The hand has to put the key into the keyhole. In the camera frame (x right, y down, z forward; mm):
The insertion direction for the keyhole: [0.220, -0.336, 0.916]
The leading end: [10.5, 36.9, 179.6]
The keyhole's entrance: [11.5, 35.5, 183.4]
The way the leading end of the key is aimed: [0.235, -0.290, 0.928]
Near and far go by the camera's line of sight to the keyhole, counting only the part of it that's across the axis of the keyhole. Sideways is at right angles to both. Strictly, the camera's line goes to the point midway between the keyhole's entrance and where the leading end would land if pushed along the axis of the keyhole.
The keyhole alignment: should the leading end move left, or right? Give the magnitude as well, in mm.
right, 0.1 mm
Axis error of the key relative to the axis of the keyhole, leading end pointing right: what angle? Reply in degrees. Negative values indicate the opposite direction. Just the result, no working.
+1
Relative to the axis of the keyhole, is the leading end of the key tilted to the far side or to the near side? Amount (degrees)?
far side, 2 degrees
